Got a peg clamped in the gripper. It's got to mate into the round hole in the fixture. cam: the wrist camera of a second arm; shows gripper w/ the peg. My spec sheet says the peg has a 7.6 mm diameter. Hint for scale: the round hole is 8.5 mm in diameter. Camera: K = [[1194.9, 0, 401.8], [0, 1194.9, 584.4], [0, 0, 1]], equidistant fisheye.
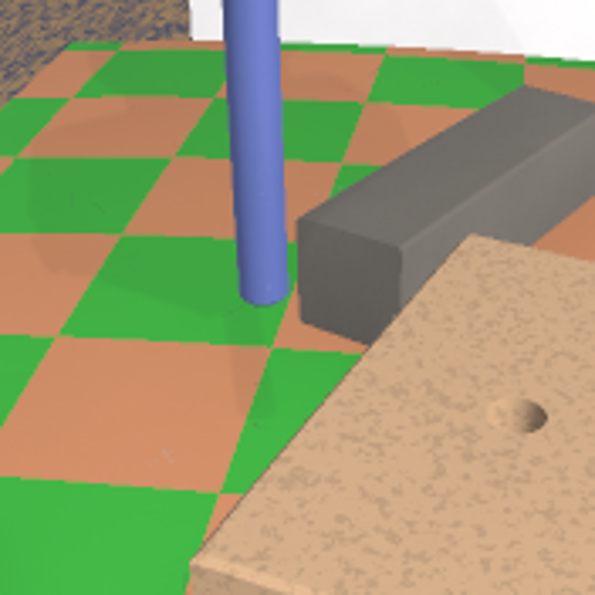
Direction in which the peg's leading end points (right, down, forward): [-0.02, 0.73, 0.68]
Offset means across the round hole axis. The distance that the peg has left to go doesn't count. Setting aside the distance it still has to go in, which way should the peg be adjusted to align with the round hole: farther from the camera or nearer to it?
Nearer
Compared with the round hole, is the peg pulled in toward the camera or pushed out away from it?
Pushed out
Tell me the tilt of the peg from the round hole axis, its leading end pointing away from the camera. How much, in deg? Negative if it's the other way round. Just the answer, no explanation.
-1
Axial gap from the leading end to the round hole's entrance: 3 mm
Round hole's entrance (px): [516, 415]
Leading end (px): [264, 297]
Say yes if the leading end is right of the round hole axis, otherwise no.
No
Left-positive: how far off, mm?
36 mm
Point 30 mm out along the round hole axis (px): [535, 217]
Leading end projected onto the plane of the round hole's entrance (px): [265, 312]
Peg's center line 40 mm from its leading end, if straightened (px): [253, 48]
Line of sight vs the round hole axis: 55°
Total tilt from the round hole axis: 1°
